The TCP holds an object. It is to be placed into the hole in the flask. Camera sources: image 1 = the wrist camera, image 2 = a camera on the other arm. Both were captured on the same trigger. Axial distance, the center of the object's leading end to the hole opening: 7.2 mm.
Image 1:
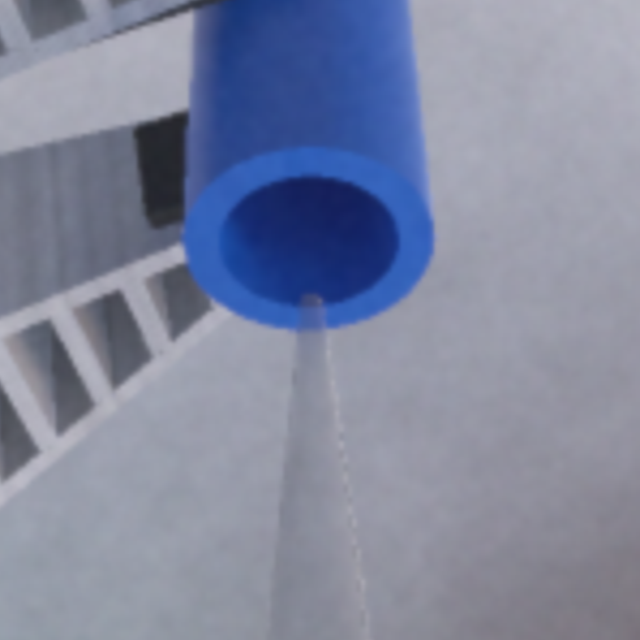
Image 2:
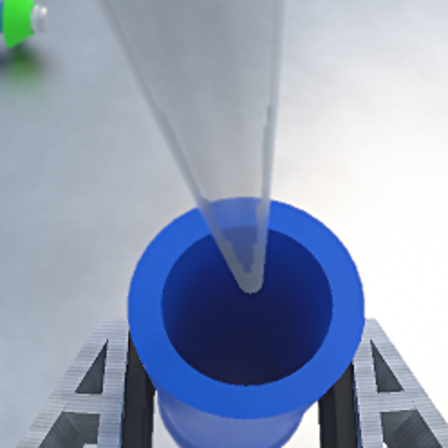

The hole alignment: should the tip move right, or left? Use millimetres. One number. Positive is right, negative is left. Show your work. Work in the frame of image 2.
Tip at (250, 282), hole at (247, 303)
Gap along the axis ≈ 7.2 mm
Pushed straight in, it lands at (247, 303)
Its miss has a component of 0.0 px left
Scale that way ≈ 10.93 px/mm
Offset = 0.0 / 10.93 = 0.0 mm
Answer: 0.0
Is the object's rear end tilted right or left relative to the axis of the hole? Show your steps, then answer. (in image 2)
Tip at (250, 282)
30 mm back along its center line: (213, 96)
If it were straight, that would be at (276, 105)
The difference has a component of 63.4 px left
At about 20.52 px/mm, that's 63.4 / 20.52 = 3.1 mm
Its rear end leans asin(3.1 / 30) = 6° that way, so its tip points right
Answer: Left
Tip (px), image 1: (311, 303)
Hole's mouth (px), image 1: (309, 243)
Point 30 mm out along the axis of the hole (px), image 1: (316, 520)
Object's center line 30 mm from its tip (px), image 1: (316, 572)
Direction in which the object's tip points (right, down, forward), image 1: [0.03, -0.64, 0.77]
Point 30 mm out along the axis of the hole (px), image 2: (267, 168)
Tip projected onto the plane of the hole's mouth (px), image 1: (309, 243)
